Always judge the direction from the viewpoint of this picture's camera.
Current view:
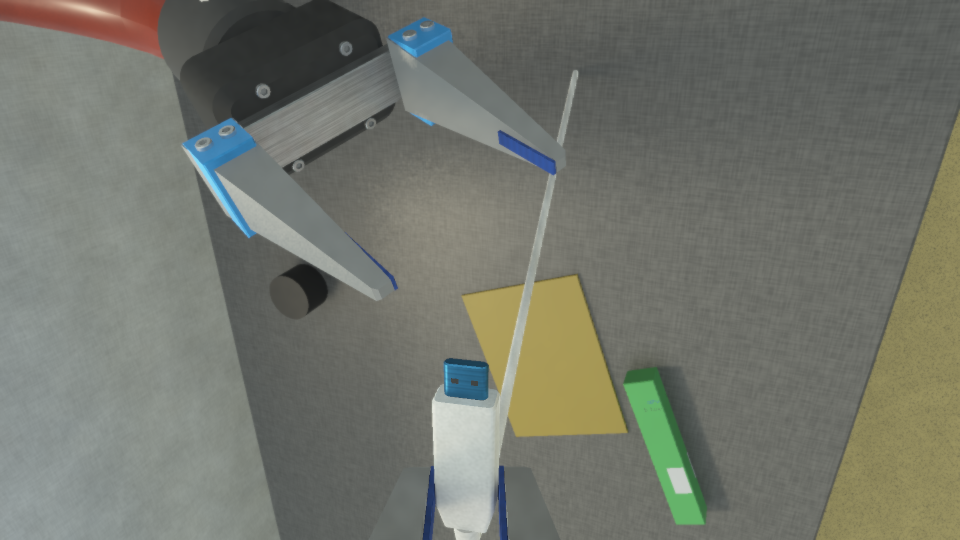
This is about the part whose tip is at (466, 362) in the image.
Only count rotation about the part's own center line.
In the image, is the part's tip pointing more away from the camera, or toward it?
Toward
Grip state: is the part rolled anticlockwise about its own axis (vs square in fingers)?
No
